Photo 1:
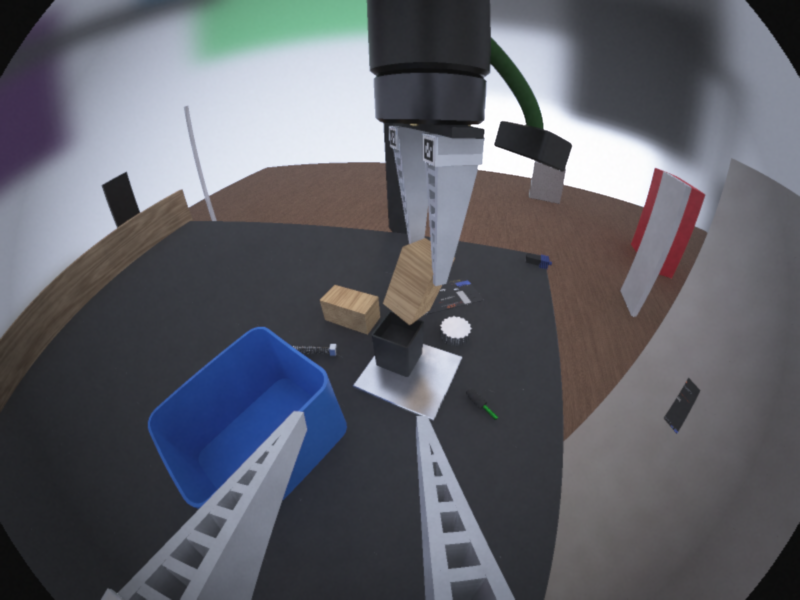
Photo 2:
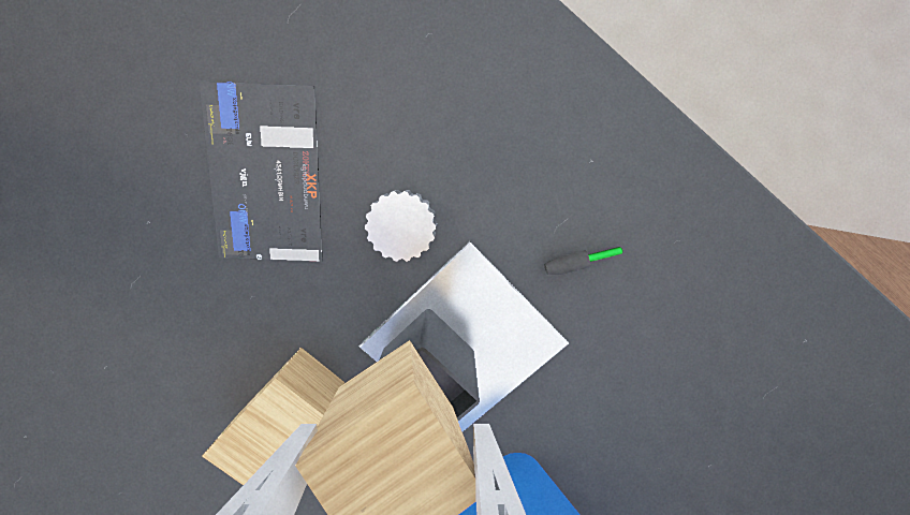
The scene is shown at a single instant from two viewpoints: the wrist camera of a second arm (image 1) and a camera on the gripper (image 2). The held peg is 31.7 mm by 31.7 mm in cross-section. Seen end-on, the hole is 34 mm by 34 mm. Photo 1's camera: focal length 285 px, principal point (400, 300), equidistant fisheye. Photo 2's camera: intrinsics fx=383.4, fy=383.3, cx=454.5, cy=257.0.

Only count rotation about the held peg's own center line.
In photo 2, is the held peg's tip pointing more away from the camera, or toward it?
away
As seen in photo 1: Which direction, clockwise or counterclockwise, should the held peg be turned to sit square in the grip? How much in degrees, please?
33 deg clockwise
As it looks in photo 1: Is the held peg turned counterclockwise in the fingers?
yes
